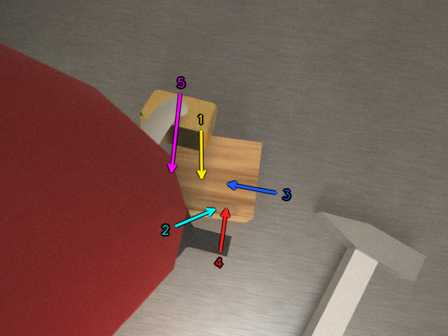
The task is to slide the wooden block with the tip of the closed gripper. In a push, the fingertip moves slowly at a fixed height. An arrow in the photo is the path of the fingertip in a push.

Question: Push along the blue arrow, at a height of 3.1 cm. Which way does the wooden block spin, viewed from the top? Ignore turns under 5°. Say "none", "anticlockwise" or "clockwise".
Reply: none
